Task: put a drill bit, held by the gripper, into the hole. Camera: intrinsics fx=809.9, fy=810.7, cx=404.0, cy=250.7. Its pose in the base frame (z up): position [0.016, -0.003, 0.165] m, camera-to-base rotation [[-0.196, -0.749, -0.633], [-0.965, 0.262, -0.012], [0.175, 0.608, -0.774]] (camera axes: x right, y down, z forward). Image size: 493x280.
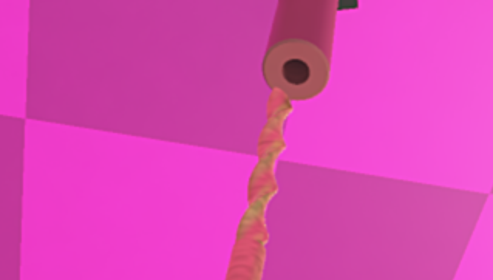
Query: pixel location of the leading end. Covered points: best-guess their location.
(282, 97)

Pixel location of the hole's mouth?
(295, 71)

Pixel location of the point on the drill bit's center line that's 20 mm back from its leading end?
(265, 173)

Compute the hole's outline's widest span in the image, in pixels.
29

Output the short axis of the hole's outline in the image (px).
26

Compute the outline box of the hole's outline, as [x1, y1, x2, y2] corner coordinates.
[281, 58, 310, 84]

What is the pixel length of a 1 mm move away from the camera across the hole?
5.6

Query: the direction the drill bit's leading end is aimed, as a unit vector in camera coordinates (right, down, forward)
[0.00, -0.65, 0.76]

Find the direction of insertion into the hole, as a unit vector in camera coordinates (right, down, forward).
[-0.02, -0.63, 0.77]

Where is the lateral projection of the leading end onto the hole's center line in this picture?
(291, 94)

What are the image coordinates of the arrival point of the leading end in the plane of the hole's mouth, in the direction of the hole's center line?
(286, 75)

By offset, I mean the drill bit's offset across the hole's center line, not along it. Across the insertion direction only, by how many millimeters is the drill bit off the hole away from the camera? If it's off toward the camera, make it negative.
+1 mm

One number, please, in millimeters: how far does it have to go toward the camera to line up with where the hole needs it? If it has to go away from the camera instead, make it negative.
+1 mm

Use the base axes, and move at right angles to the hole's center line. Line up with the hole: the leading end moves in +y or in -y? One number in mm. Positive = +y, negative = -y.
-2

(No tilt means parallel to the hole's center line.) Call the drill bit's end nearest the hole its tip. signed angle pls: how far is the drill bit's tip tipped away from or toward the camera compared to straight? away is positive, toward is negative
-2°

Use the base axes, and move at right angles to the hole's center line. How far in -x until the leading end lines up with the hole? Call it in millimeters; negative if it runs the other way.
0

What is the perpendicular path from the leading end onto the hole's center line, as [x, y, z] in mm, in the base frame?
[0.3, -1.6, 0.3]

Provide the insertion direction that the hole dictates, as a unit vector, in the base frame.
[-0.01, -0.16, -0.99]

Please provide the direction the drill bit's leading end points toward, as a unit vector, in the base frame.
[0.01, -0.18, -0.98]
